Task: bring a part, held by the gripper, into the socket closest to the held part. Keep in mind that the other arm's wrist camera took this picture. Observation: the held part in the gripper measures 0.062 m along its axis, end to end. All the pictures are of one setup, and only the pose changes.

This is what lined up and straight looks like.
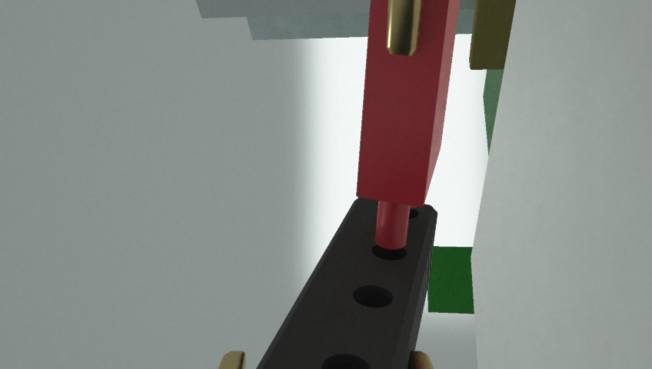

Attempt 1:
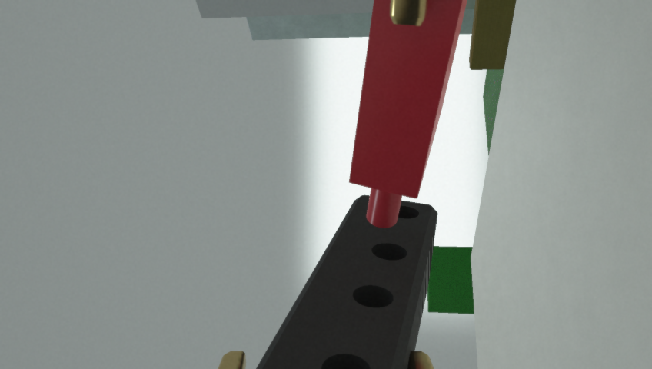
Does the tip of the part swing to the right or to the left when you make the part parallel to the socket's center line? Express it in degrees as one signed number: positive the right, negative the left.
+4.4

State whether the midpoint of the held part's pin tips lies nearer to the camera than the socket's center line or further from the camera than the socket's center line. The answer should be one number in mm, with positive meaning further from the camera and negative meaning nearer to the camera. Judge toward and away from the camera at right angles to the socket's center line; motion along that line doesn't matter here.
+0.4

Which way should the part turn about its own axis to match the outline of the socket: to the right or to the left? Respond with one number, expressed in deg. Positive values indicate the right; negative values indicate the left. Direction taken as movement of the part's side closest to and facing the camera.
0.0

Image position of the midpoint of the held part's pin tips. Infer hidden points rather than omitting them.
(391, 191)

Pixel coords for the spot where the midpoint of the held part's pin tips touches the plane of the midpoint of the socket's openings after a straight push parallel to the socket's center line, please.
(387, 228)
